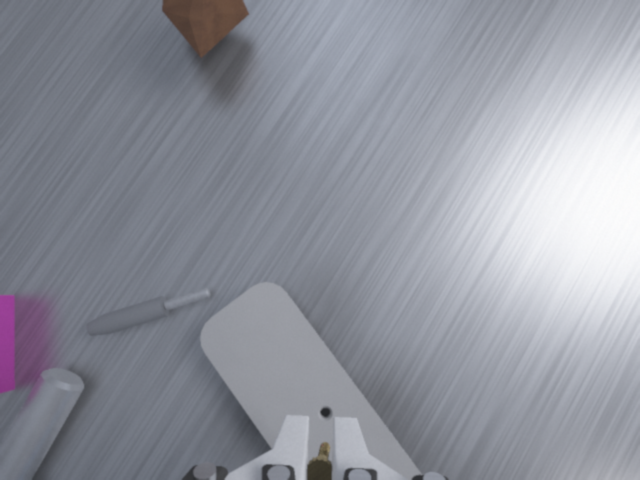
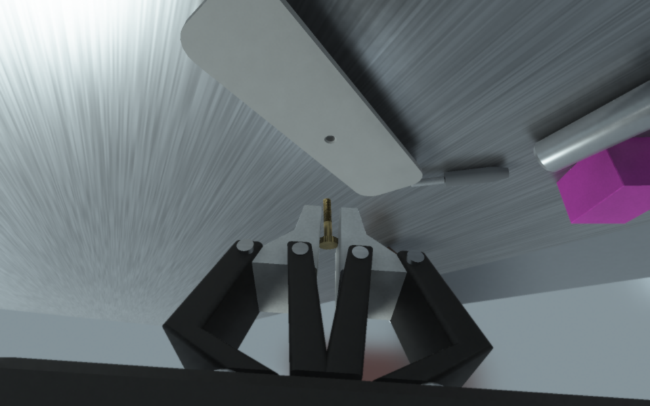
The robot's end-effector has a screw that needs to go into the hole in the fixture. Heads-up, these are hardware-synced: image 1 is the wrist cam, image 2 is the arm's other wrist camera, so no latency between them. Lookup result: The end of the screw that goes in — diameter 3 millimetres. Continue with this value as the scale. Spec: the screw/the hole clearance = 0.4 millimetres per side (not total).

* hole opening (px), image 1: (325, 413)
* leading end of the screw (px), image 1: (325, 446)
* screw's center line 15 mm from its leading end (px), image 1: (320, 468)
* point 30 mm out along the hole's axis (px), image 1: (325, 438)
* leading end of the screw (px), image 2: (327, 200)
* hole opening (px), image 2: (330, 139)
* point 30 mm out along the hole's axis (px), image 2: (326, 200)
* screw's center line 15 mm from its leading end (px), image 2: (328, 236)
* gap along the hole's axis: 30.9 mm
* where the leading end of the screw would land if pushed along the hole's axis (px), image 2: (330, 136)
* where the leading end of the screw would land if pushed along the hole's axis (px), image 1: (325, 419)
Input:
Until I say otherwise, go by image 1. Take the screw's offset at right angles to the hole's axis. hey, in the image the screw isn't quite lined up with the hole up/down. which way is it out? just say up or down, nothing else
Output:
down
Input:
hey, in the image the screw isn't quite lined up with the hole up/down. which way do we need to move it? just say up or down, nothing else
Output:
up
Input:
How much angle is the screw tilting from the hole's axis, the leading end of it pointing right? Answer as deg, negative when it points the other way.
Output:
4
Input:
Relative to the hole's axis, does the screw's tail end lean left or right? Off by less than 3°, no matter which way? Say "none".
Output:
left
